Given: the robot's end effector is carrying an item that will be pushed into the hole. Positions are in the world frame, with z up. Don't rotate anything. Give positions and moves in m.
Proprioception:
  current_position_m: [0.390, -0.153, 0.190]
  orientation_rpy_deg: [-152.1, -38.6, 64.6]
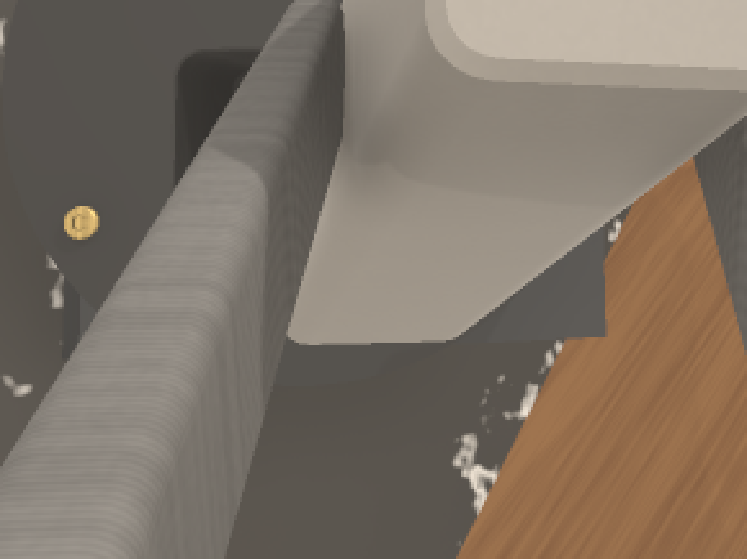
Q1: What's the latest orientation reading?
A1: [-152.1, -38.6, 64.6]
